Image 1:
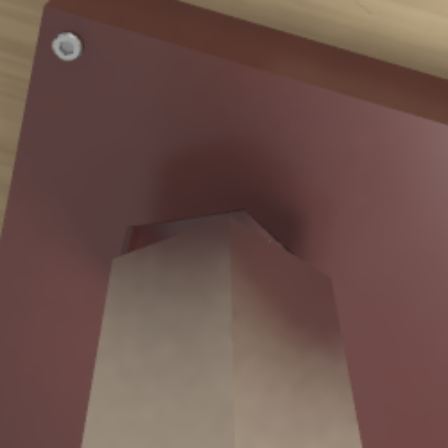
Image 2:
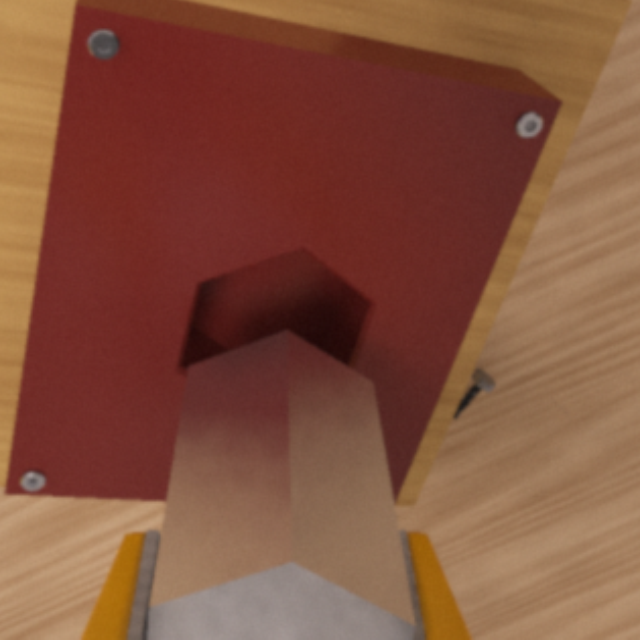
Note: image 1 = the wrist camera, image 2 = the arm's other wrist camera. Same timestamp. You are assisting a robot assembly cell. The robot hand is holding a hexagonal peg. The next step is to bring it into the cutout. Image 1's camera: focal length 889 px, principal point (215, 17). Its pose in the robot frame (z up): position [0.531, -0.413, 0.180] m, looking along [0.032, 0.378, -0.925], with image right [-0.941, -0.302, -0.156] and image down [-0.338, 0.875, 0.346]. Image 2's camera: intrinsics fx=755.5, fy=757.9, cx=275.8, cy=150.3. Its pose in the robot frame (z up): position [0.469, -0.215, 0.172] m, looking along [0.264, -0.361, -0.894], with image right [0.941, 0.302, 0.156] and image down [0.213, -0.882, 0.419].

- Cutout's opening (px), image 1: (214, 306)
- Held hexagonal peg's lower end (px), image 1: (215, 318)
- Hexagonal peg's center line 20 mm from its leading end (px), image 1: (215, 415)
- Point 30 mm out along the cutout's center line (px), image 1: (183, 434)
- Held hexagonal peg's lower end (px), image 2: (275, 416)
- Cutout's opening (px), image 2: (276, 337)
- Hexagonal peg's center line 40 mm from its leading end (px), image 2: (275, 611)
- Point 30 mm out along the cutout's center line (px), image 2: (304, 449)
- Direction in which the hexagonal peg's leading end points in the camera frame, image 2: [0.00, -0.39, 0.92]
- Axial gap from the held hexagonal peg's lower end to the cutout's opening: 13.3 mm
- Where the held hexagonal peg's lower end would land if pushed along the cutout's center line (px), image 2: (265, 370)
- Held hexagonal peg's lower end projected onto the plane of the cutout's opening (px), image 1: (227, 269)
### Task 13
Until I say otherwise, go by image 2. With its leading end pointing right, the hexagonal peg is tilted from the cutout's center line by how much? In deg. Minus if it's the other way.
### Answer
8
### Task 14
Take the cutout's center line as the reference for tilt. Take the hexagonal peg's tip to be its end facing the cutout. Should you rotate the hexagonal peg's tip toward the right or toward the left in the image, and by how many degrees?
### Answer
Toward the left, 8°
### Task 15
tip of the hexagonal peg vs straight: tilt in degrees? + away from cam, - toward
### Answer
+4°
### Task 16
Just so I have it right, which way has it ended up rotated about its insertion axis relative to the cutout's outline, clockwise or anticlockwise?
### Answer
Anticlockwise
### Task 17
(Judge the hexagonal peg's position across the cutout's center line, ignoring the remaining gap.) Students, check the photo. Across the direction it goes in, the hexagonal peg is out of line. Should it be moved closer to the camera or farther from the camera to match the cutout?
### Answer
Closer
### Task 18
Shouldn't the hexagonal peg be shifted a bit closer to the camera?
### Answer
Yes
